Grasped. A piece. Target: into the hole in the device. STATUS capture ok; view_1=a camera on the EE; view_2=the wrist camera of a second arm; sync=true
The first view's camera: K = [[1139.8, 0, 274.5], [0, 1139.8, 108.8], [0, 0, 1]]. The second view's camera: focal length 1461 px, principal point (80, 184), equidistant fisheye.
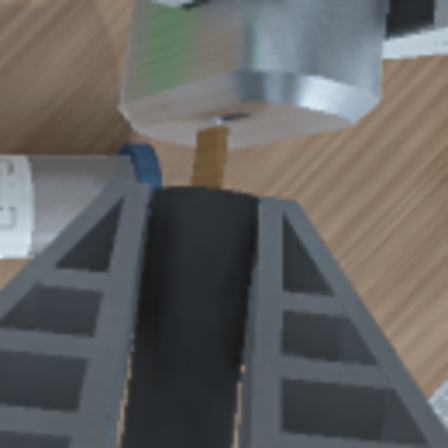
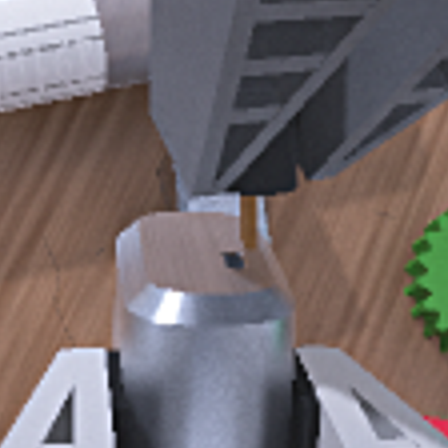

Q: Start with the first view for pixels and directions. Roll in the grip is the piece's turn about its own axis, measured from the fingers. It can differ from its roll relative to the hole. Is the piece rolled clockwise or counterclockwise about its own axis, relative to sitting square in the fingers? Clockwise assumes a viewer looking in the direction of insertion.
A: clockwise
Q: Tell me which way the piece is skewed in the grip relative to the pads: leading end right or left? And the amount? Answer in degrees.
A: 0°
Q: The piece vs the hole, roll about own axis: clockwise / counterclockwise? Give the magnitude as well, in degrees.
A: Hard to tell from this view: probably between 16° clockwise and 14° counterclockwise. I'd look again from closer, or from another side.
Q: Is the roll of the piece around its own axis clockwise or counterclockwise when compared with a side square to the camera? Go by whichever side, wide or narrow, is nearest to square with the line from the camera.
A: clockwise
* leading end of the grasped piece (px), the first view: (213, 128)
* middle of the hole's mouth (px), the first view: (233, 117)
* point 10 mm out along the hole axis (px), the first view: (222, 214)
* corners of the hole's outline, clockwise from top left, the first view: (211, 119), (240, 112), (256, 116), (226, 123)
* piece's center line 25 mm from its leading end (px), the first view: (183, 378)
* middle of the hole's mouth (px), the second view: (234, 260)
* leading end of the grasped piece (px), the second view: (248, 244)
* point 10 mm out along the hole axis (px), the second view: (237, 166)
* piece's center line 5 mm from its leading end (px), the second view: (249, 198)
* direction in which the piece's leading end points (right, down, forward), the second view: [0.00, 0.97, 0.23]
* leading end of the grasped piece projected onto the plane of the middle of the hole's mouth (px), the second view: (247, 256)
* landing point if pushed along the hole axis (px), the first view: (214, 116)
